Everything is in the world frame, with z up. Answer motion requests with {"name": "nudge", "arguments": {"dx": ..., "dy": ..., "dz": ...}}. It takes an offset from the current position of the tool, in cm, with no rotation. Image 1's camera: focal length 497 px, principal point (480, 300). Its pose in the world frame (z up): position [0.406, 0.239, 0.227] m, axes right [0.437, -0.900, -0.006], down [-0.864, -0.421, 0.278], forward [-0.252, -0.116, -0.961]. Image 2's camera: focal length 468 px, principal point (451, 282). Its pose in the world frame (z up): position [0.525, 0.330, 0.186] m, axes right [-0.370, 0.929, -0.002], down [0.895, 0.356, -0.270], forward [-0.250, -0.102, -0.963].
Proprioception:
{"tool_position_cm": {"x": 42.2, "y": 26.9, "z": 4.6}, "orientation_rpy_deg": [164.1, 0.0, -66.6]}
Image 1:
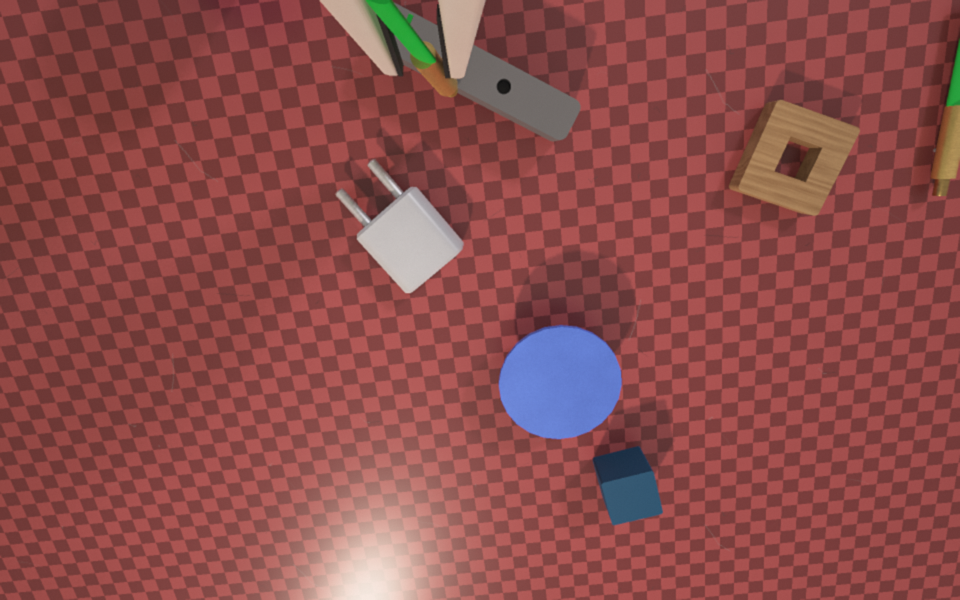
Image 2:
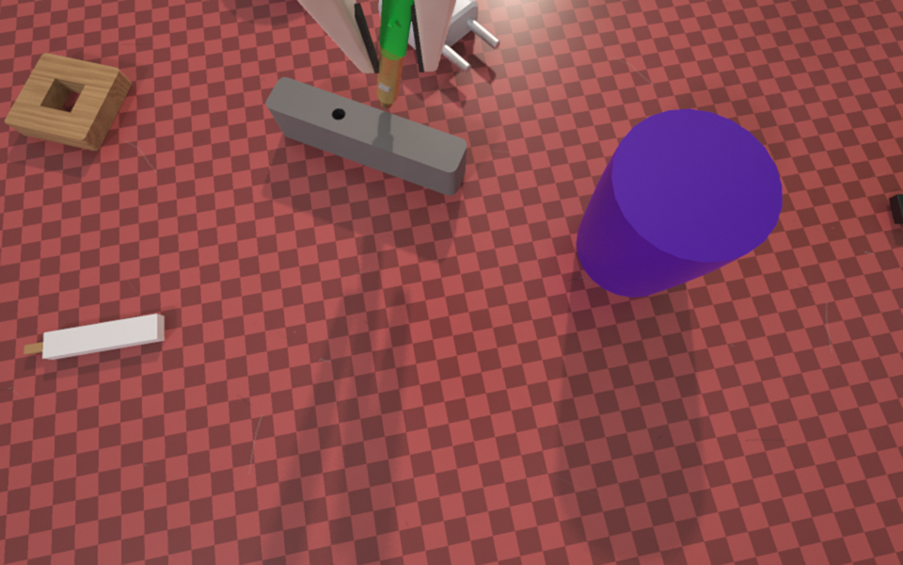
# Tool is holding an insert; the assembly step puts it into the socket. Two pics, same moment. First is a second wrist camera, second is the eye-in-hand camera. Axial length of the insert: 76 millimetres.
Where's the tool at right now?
{"x": 42.2, "y": 26.9, "z": 4.6}
